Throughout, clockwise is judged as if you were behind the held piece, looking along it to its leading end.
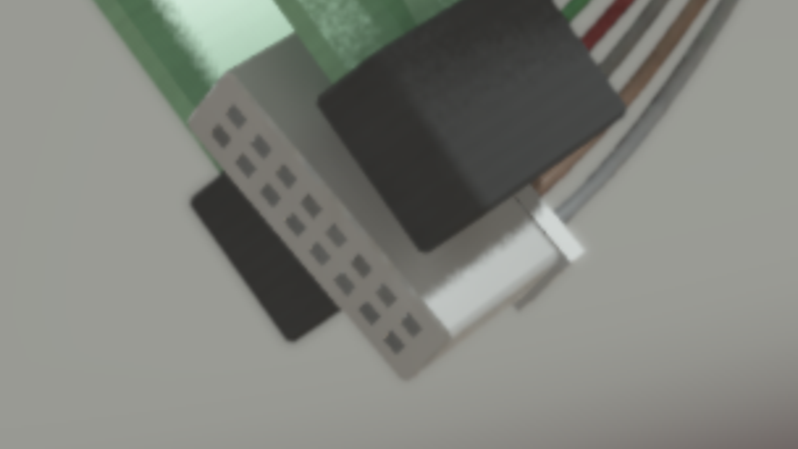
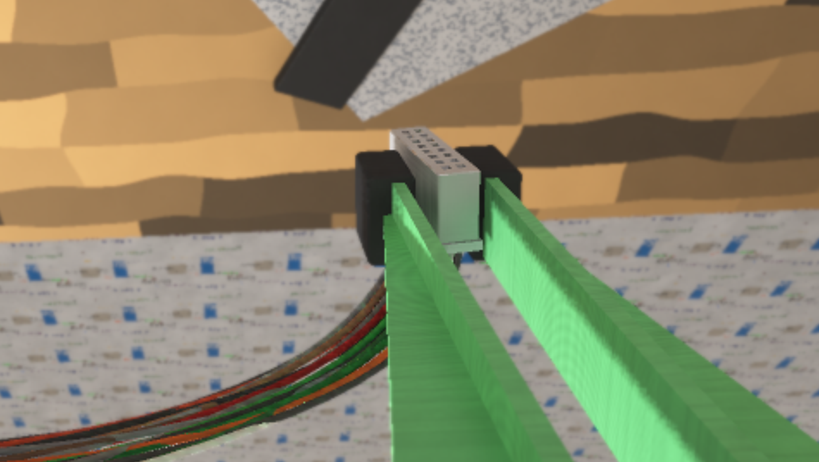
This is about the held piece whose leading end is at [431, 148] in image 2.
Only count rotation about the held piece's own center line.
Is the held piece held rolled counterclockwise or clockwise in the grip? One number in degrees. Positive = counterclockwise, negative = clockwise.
-8
